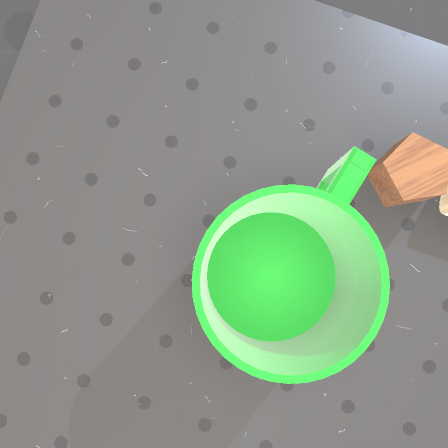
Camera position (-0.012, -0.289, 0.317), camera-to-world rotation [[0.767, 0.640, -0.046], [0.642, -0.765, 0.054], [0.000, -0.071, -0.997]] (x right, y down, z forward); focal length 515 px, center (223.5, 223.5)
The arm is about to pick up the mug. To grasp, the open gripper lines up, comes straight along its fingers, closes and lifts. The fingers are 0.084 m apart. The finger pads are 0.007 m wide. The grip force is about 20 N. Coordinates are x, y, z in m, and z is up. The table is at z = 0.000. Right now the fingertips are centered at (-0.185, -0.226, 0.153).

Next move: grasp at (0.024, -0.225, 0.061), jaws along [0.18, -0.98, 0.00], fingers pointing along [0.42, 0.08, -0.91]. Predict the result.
It's held firmly, and lifts cleanly.

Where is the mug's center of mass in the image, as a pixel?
(283, 268)
